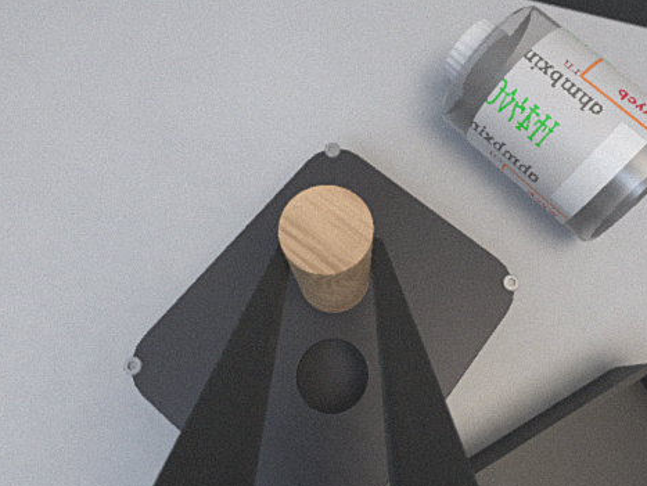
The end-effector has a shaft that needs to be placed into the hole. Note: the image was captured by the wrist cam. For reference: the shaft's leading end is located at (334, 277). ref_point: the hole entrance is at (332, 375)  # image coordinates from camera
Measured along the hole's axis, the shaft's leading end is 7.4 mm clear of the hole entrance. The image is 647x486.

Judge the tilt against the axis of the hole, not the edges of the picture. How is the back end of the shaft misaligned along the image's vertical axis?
Tilted up

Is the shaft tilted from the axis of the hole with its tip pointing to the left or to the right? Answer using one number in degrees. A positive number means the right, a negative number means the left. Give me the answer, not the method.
-1

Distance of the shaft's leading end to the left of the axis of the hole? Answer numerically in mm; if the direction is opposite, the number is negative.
-0.1

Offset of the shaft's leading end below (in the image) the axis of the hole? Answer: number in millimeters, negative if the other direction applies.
-34.7

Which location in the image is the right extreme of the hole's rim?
(368, 375)

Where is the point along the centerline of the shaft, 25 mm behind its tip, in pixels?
(331, 259)

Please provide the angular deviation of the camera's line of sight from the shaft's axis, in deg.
14

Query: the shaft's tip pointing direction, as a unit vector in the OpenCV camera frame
[-0.04, 0.36, 0.93]

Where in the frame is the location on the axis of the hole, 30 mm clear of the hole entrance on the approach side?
(326, 371)

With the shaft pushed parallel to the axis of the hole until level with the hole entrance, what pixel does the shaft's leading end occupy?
(335, 281)

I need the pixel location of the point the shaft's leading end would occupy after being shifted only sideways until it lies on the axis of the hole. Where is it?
(331, 374)

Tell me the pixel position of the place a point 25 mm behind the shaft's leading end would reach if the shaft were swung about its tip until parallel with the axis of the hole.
(330, 261)
